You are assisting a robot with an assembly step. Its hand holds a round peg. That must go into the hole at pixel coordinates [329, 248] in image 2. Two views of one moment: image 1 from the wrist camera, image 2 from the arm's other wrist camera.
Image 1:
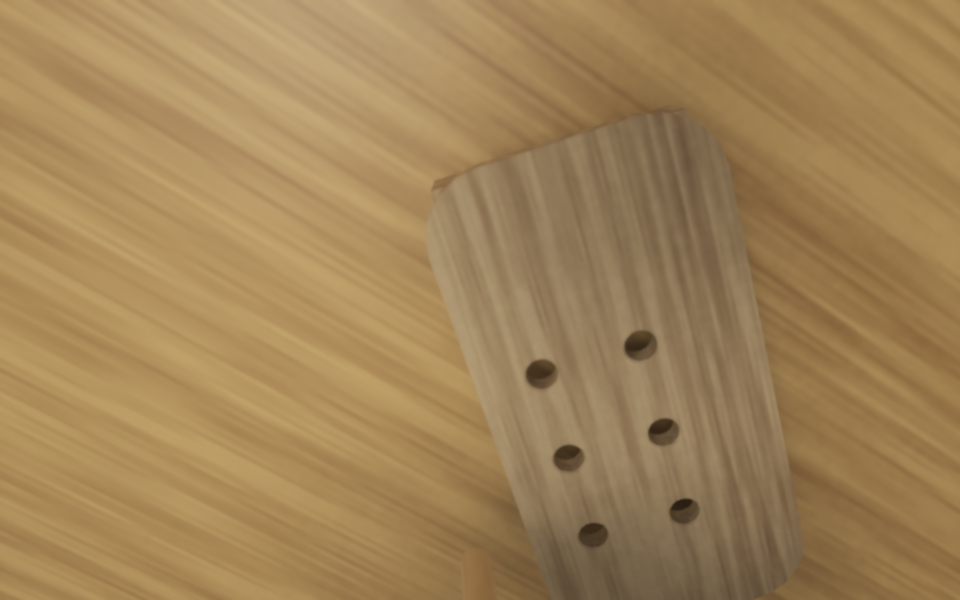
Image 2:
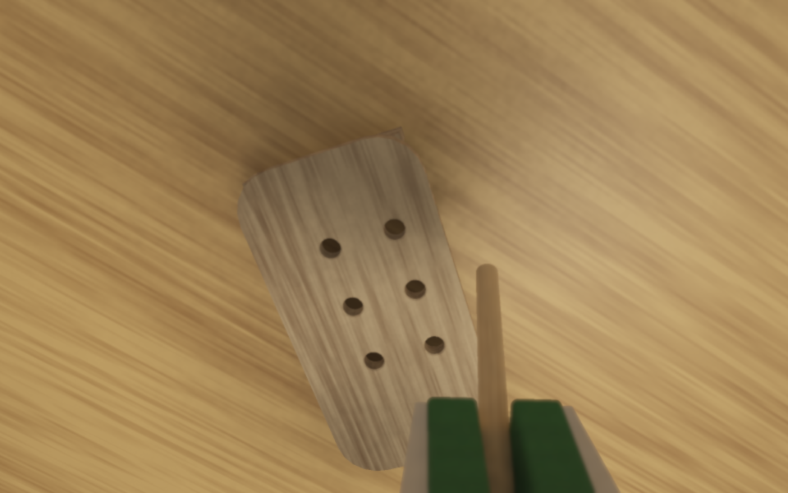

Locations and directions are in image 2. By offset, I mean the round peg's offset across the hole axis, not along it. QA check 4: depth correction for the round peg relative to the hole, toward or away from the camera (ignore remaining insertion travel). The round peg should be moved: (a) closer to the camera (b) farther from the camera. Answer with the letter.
b
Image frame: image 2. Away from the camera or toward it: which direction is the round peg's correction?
Away from the camera.
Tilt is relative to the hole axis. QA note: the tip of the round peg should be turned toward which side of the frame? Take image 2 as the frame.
Left
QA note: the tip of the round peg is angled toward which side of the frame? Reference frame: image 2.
Right
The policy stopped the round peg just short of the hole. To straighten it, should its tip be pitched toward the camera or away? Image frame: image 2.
Its tip should be pitched away from the camera.
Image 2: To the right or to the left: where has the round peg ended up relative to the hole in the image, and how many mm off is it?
To the right, 41.0 mm
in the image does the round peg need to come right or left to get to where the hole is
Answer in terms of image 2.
left
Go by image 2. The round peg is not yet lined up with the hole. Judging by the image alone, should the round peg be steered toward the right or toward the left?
Toward the left
